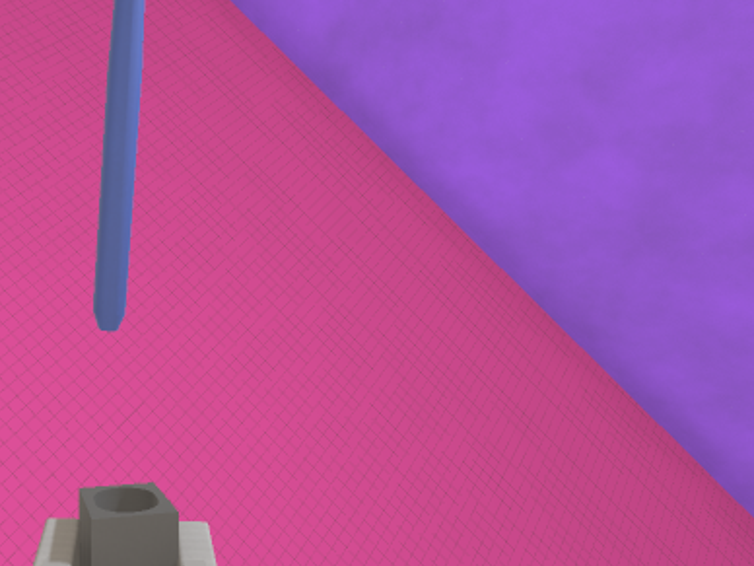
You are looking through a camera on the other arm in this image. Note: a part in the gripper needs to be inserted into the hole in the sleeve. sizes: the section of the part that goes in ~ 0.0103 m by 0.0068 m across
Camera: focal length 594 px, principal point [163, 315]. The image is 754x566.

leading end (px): [107, 328]
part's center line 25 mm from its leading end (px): [114, 218]
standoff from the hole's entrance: 39.5 mm
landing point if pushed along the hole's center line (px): [107, 501]

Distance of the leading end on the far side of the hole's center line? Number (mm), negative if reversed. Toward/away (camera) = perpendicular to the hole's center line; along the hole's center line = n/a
-1.1

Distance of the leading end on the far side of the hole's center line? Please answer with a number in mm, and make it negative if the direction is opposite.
-1.1

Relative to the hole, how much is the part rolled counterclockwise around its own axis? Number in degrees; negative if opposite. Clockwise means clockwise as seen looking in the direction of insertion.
+1

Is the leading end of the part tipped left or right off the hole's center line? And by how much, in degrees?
4° left

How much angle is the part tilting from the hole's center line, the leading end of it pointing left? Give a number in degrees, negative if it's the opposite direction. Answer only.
+4

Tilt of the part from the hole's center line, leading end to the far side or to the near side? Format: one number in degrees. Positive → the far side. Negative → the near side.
+8

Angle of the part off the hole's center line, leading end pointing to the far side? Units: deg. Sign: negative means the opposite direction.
+8
